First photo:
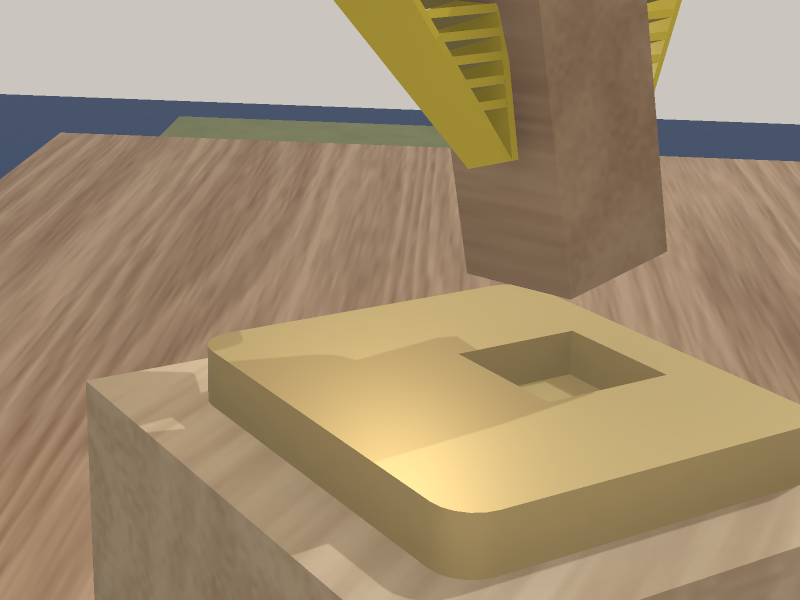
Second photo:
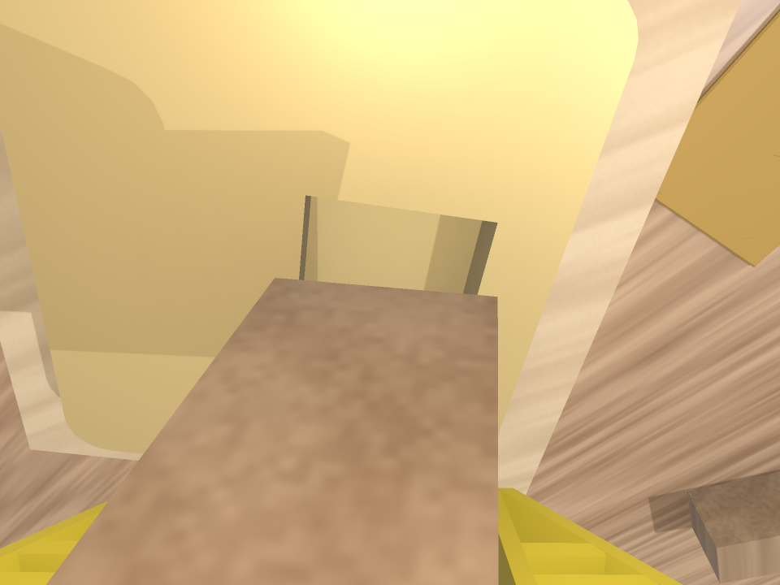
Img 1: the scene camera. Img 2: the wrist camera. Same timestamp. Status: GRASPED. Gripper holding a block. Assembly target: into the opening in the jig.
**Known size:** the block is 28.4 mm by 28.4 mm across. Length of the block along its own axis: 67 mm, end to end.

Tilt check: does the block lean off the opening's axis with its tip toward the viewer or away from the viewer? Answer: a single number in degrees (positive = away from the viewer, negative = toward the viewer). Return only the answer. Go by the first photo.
+4
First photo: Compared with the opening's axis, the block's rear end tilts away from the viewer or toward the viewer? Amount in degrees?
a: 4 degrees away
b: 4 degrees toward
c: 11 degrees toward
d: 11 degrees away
b
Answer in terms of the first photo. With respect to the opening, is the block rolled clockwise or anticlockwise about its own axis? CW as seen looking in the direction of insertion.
Anticlockwise
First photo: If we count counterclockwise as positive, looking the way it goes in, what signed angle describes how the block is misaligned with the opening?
9°
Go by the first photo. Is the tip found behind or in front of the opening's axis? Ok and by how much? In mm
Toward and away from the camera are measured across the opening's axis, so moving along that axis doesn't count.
0.5 mm in front
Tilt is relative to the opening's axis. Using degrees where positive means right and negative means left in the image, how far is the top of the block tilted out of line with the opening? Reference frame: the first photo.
-9°
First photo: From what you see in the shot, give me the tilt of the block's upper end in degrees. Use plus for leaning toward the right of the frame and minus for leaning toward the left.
-9°
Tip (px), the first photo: (566, 262)
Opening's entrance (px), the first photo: (561, 364)
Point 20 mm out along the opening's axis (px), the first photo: (567, 271)
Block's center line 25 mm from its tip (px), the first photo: (553, 143)
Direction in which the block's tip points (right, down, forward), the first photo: [0.14, 0.92, 0.36]
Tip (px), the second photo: (383, 377)
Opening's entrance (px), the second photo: (388, 290)
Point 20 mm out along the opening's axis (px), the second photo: (387, 367)
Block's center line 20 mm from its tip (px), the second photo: (351, 489)
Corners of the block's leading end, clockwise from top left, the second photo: (275, 277), (497, 296), (478, 465), (291, 441)
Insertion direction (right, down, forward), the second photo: [0.00, -0.54, 0.84]
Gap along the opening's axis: 21.9 mm
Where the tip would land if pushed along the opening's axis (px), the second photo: (384, 291)
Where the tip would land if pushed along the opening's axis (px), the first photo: (559, 365)
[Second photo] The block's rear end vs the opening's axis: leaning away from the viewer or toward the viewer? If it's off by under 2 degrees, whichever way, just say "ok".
Toward
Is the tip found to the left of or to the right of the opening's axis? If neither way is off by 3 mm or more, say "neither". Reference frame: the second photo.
neither
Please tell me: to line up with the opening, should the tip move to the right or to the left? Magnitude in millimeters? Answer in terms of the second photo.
0.6 mm right
